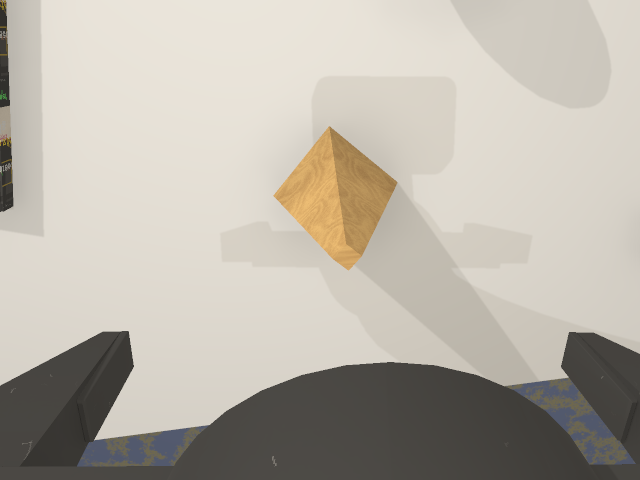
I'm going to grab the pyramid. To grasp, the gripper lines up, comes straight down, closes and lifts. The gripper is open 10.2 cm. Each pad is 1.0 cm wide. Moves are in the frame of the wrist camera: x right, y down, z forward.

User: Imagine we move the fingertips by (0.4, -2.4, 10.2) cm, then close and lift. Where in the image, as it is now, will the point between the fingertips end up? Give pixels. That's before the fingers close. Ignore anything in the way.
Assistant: (345, 243)

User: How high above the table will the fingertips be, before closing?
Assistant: 8.7 cm

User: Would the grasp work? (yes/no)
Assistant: yes

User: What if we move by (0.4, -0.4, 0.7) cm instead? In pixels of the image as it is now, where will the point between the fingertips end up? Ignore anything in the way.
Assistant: (364, 325)

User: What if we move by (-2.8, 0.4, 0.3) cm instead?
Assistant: (233, 362)

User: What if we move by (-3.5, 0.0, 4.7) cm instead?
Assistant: (236, 317)
